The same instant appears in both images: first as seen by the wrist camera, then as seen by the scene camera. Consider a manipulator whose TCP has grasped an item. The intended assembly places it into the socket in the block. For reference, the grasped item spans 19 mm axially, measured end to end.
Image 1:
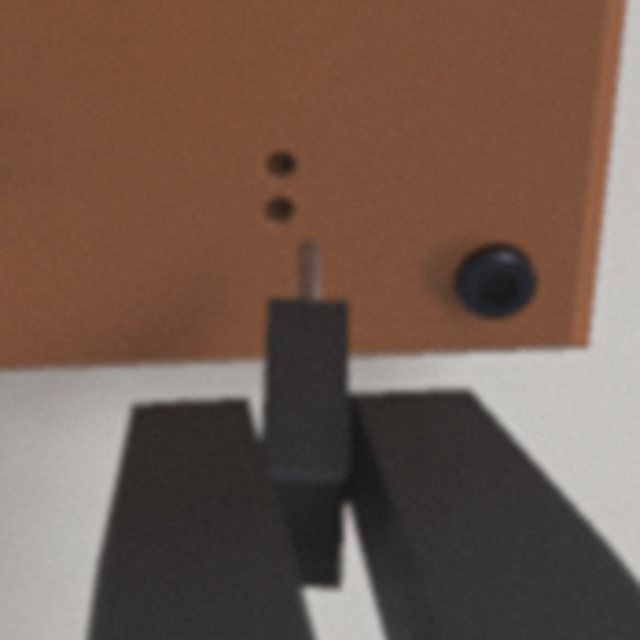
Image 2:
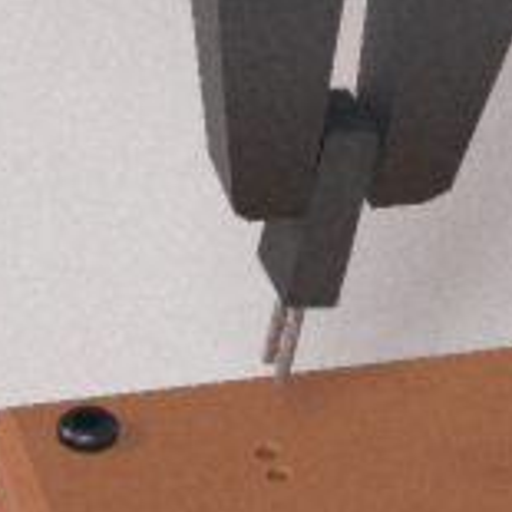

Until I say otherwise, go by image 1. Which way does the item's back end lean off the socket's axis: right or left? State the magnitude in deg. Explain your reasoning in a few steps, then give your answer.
Tip at (308, 270)
10 mm back along its center line: (304, 398)
If it were straight, that would be at (339, 396)
The difference has a component of 34.4 px left
At about 23.38 px/mm, that's 34.4 / 23.38 = 1.5 mm
Its back end leans asin(1.5 / 10) = 9° that way, so its tip points right
=> Left, 9°
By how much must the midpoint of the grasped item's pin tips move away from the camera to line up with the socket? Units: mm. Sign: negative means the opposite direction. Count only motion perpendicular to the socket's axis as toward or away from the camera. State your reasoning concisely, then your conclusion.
Image 1: tip at (308, 270), socket at (278, 189)
Image 2: tip at (273, 372), socket at (273, 463)
Let g be the gap along the axis, d the offset away from image 1's camera, and s the offset to the right in image 1
s ≈ 0.4 mm
In image 1 it looks 4.0 mm out along the axis: 0.53 g + 0.85 d = 4.0
In image 2 it looks 5.8 mm out along the axis: 0.81 g + 0.49 d - 0.32 s = 5.8
Solving: g = 7.2 mm, d = 0.2 mm
=> -0.2
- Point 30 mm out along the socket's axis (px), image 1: (375, 584)
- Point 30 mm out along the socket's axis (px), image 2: (307, 62)
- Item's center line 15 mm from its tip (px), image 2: (324, 169)
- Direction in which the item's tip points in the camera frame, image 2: [-0.27, 0.87, 0.42]
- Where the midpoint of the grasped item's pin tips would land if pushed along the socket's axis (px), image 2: (266, 463)
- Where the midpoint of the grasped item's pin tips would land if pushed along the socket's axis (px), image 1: (288, 190)
